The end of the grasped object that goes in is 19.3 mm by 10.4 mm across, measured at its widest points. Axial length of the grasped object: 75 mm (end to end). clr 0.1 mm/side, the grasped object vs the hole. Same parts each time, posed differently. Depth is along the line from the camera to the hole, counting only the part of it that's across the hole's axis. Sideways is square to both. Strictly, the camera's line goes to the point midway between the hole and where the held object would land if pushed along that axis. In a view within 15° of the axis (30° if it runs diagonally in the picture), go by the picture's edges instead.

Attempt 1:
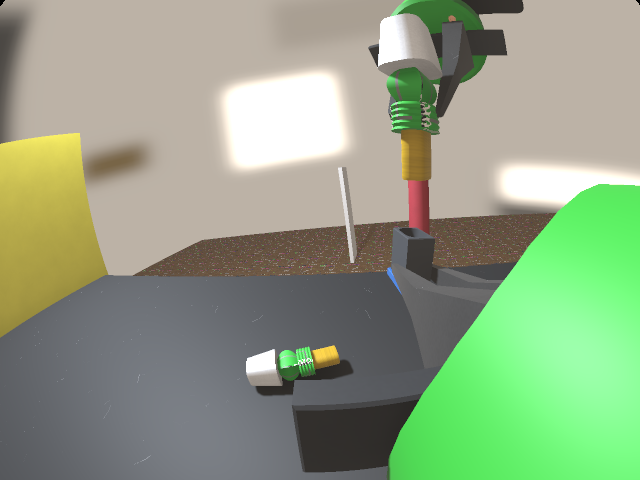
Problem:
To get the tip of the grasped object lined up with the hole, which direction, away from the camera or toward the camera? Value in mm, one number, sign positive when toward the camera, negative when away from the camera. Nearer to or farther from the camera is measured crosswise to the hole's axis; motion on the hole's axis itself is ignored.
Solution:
-2.3
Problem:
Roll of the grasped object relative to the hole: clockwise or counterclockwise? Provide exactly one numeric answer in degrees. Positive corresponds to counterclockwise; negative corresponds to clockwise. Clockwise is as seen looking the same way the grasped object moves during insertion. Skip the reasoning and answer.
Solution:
-43
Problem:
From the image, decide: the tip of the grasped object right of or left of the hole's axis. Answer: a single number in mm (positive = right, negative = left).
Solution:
1.0
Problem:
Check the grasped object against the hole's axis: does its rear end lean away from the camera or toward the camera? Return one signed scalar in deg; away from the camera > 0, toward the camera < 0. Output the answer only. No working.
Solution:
-3

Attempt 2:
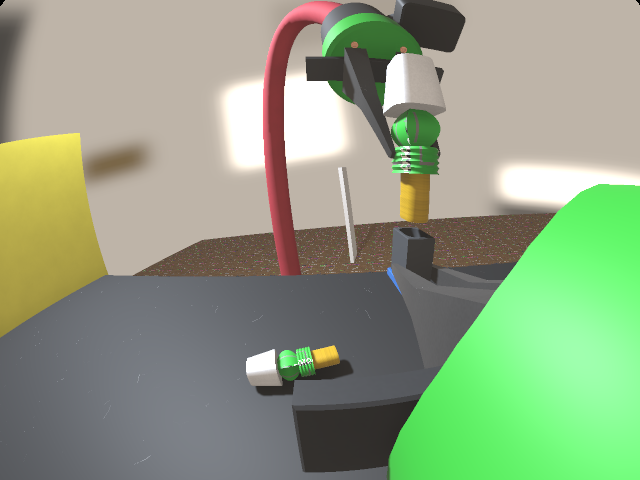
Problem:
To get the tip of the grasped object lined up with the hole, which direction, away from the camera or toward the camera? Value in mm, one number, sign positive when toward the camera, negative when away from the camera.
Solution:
0.0
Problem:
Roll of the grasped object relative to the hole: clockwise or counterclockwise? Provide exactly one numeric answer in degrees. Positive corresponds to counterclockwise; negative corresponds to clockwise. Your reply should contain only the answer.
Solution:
0
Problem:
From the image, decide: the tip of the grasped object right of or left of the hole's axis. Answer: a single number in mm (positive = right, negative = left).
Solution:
-0.1
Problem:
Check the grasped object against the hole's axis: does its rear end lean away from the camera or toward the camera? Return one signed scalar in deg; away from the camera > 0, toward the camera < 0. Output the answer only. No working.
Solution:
0

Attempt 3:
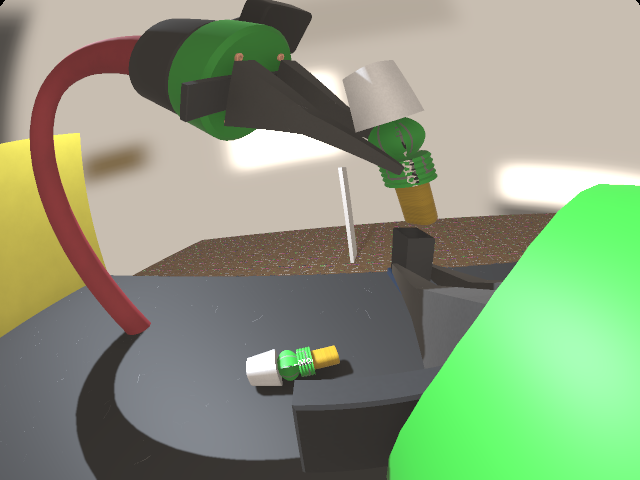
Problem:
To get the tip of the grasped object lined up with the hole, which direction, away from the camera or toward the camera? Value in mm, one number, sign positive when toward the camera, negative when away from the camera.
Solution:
8.1
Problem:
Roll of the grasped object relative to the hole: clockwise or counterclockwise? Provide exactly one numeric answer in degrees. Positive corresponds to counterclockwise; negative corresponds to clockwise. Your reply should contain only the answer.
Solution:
29
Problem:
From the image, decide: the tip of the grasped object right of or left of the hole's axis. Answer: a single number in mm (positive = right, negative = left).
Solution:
3.7
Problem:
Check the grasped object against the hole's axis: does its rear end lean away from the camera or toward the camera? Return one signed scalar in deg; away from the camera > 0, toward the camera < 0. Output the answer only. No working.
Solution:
-16

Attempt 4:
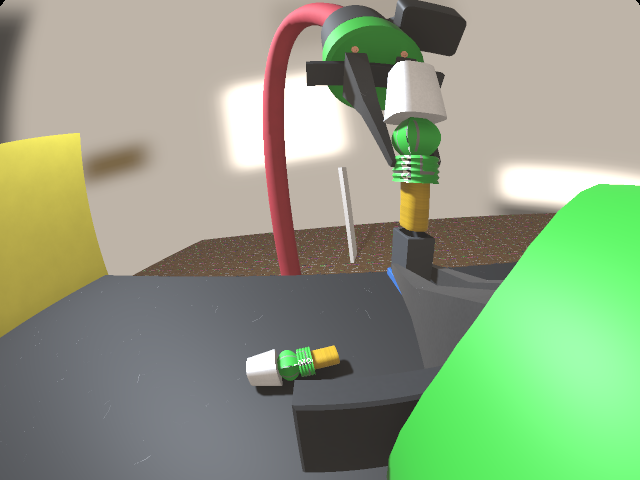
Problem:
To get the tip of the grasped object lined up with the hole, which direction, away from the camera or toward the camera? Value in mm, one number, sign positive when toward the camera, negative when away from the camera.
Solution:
0.0
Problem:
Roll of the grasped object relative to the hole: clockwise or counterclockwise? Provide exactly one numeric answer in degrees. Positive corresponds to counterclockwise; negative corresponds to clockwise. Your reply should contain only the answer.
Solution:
0
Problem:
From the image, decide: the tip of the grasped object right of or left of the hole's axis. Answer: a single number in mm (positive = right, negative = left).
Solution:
0.0
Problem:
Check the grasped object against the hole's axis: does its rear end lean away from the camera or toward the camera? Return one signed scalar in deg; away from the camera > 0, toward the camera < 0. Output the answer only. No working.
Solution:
0

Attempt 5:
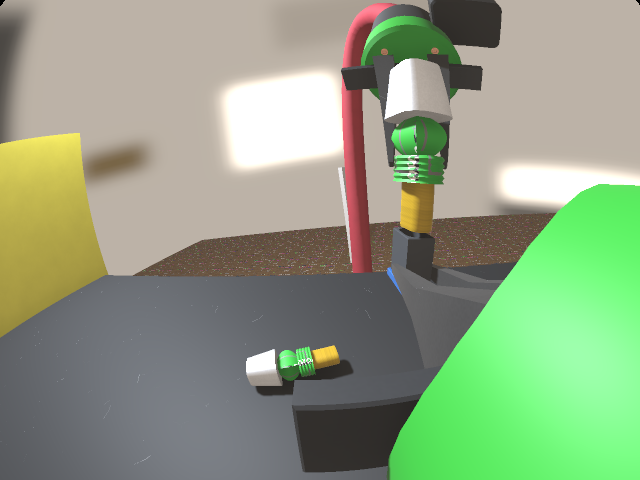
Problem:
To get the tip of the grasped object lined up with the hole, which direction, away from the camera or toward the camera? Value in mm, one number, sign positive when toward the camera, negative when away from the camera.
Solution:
-2.5
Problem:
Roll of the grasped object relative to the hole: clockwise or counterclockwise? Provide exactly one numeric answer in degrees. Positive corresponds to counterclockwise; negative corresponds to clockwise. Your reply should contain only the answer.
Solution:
9
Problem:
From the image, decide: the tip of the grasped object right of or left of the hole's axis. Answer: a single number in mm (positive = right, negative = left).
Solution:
1.0

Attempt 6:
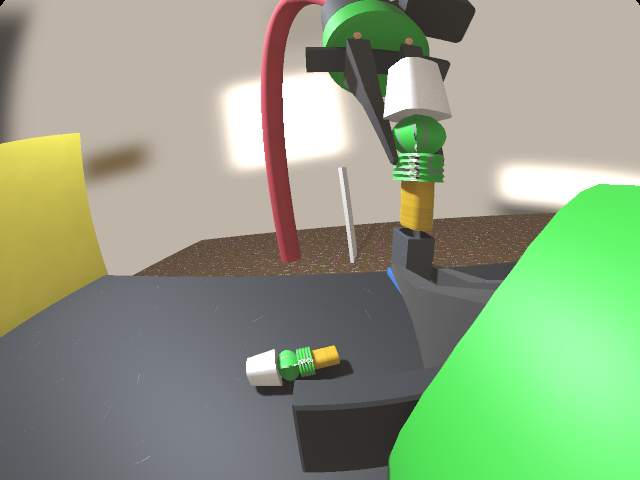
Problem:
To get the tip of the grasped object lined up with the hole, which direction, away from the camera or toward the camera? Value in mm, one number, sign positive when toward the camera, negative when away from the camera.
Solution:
-2.3
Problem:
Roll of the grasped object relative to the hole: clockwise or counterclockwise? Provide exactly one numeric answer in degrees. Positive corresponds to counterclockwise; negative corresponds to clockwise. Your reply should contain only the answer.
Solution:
10
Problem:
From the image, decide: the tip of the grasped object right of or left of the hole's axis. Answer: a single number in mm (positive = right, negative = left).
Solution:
1.1
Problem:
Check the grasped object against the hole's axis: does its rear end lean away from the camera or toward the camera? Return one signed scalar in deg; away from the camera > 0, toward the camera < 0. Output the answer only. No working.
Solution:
0

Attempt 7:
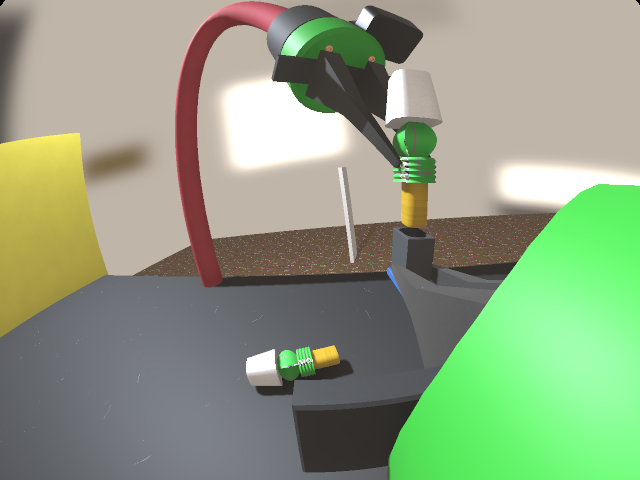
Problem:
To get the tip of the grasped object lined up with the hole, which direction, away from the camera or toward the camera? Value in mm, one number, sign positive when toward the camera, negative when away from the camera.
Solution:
8.3
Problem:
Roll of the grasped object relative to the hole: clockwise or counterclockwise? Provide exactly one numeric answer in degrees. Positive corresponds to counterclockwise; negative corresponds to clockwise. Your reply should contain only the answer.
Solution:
-3
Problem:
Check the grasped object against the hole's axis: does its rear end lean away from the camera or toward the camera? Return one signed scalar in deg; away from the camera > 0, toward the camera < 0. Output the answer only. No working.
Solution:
0

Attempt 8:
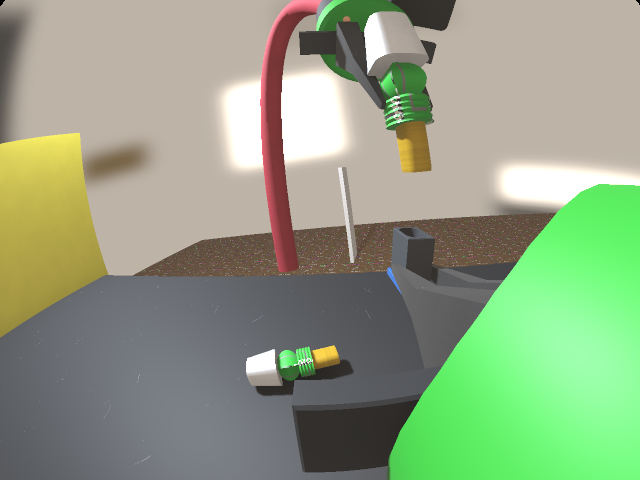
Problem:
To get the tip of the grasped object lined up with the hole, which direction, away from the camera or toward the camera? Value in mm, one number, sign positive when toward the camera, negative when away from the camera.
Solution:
-1.6
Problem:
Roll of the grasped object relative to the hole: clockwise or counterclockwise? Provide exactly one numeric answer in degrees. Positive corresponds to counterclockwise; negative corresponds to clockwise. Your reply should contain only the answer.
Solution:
0
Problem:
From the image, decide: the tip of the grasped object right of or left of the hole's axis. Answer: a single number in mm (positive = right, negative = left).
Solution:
0.7
